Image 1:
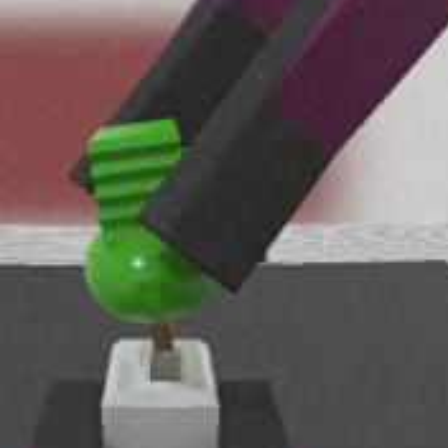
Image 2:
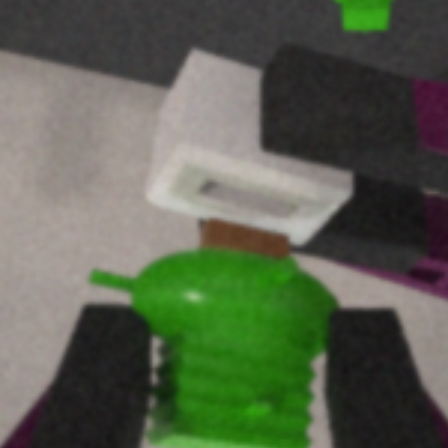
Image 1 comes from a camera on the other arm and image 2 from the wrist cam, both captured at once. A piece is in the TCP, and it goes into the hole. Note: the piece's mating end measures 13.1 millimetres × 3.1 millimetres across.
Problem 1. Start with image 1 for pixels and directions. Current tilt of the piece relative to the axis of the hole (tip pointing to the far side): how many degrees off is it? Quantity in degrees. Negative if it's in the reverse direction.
3
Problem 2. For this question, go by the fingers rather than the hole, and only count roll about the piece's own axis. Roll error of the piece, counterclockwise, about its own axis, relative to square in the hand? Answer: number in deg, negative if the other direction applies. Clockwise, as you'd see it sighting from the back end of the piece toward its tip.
-21
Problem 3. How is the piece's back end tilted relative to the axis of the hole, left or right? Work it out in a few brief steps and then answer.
Tip at (164, 337)
30 mm back along its center line: (137, 150)
If it were straight, that would be at (164, 147)
The difference has a component of 27.0 px left
At about 6.64 px/mm, that's 27.0 / 6.64 = 4.1 mm
Its back end leans asin(4.1 / 30) = 8° that way, so its tip points right
Final answer: left
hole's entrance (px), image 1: (165, 363)
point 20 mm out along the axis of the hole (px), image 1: (165, 240)
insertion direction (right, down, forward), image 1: [0.00, 0.99, 0.12]
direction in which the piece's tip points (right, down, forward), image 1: [0.14, 0.98, 0.17]
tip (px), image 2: (246, 229)
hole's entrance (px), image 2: (249, 204)
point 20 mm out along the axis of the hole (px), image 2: (238, 323)
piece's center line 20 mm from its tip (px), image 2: (234, 358)
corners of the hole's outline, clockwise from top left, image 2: (209, 182), (300, 209), (287, 224), (197, 198)
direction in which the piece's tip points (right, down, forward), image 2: [0.10, -0.85, 0.52]
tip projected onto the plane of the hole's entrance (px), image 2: (248, 204)
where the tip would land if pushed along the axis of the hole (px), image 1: (164, 363)
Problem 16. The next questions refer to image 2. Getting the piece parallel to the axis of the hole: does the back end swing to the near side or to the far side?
near side
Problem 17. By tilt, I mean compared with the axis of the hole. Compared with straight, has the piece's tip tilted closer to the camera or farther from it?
Closer to the camera.
